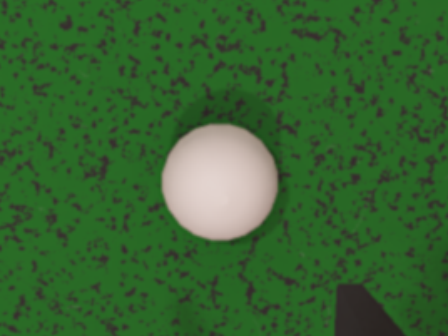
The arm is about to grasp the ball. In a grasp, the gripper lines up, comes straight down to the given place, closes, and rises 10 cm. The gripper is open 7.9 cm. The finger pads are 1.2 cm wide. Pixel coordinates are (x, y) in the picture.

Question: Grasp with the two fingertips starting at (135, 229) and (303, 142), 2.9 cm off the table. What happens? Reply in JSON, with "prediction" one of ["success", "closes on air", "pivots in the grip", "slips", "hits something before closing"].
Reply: {"prediction": "success"}
